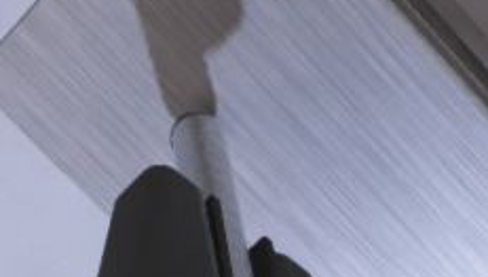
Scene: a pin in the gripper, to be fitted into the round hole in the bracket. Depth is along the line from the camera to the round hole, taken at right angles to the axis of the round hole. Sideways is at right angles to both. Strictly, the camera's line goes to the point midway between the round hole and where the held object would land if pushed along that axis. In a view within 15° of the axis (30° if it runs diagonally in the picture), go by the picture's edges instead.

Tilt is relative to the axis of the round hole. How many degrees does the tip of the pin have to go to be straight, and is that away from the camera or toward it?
5°, away from the camera
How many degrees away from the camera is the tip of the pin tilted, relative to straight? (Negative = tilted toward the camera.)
-5°
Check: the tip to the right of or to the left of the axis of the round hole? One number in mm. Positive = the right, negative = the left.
0
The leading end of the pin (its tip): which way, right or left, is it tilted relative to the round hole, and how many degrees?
Left, 18°
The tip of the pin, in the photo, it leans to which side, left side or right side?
left
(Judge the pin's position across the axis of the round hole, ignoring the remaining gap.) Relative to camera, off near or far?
Near
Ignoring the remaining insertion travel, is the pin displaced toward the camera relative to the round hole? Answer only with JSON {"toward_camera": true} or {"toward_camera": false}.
{"toward_camera": true}
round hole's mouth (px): (195, 137)
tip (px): (198, 137)
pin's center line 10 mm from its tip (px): (205, 183)
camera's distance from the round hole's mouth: 12.9 cm
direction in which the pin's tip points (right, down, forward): [-0.04, -0.62, 0.79]
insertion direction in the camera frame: [0.19, -0.42, 0.89]
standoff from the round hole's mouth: 3 mm
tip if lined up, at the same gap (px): (190, 145)
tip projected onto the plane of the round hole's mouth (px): (202, 130)
